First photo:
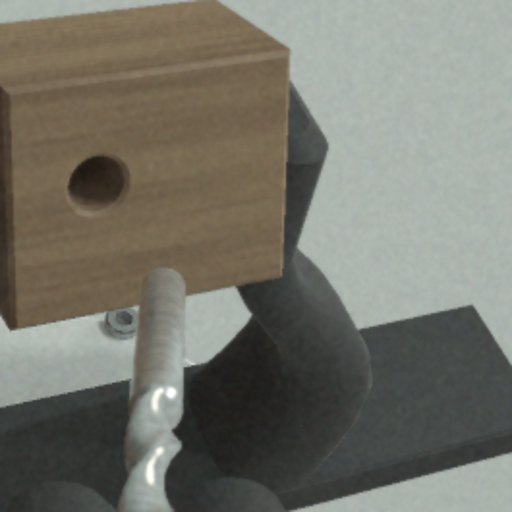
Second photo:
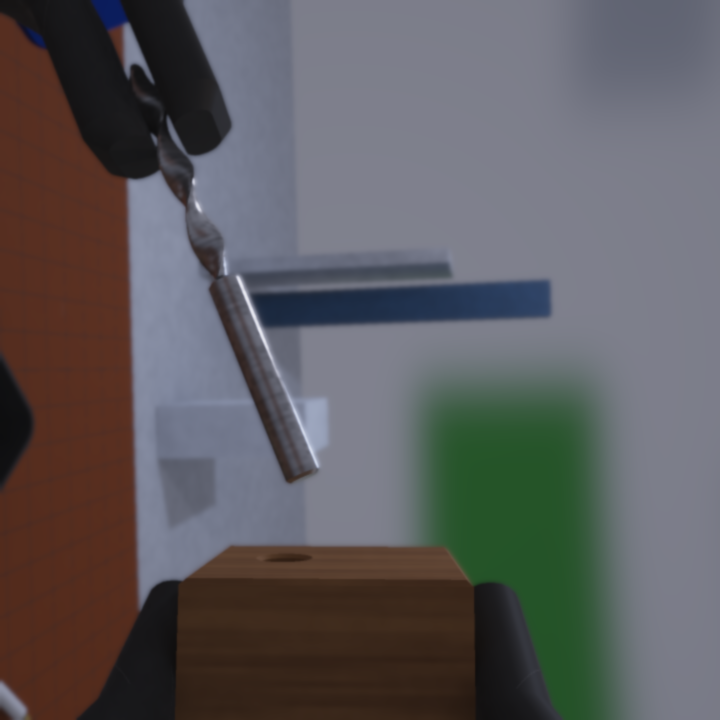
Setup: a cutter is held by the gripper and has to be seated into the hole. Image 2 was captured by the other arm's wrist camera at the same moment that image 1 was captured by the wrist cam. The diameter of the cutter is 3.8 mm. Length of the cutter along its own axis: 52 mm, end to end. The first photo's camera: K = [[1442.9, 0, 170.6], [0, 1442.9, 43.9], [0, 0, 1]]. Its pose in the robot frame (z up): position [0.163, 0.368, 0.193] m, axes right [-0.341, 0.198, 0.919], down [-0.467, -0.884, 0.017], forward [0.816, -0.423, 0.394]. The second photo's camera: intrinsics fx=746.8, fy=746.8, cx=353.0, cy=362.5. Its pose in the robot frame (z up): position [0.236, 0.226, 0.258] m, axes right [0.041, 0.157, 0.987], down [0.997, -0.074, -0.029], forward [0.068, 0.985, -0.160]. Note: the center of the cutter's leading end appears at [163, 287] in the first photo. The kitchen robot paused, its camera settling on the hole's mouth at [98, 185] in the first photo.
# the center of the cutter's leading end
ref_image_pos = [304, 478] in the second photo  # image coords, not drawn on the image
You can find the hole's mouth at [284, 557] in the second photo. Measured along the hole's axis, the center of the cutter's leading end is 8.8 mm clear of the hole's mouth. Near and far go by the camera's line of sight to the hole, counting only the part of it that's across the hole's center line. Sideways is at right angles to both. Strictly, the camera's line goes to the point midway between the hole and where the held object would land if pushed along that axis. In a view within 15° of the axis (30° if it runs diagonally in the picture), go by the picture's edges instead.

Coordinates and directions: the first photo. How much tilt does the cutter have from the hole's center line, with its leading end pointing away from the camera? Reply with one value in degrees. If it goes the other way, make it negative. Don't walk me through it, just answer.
20
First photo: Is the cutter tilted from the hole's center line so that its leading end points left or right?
right
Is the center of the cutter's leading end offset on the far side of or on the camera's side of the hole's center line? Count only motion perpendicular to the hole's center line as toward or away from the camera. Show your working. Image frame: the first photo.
The first photo: leading end at [163, 287], hole at [98, 185]
The second photo: leading end at [304, 478], hole at [284, 557]
Let g be the gap along the axis, d the offset away from the first photo's camera, and s the offset to the right in the first photo
s ≈ -1.4 mm
In the first photo it looks 10.0 mm out along the axis: 0.52 g + 0.86 d + 0.01 s = 10.0
In the second photo it looks 7.8 mm out along the axis: 0.99 g - 0.13 d + 0.07 s = 7.8
Solving: g = 8.8 mm, d = 6.3 mm
Answer: far side
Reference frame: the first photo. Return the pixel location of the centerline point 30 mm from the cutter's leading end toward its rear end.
[152, 459]
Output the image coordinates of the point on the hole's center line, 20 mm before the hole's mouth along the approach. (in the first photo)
[188, 288]
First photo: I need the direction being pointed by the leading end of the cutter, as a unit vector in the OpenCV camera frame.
[0.02, -0.20, 0.98]
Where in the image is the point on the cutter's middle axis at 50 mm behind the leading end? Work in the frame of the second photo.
[142, 84]
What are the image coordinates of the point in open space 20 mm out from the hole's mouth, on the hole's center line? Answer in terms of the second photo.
[286, 374]
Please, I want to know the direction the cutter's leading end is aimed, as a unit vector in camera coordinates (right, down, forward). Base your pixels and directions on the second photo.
[0.39, 0.89, -0.23]
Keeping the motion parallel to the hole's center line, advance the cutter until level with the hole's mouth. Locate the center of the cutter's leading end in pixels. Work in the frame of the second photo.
[303, 567]
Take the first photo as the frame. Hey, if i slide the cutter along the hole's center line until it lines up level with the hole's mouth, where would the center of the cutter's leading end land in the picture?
[126, 242]
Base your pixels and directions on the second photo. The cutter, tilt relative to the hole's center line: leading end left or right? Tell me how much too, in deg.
right, 23 deg
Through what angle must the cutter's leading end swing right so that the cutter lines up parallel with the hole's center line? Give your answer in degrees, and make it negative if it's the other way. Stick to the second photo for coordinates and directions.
-23
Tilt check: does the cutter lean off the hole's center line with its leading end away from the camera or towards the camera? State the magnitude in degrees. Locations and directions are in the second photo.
towards, 10 deg
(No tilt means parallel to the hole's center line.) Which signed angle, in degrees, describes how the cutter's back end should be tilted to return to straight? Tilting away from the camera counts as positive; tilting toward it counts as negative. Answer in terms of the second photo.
-10°
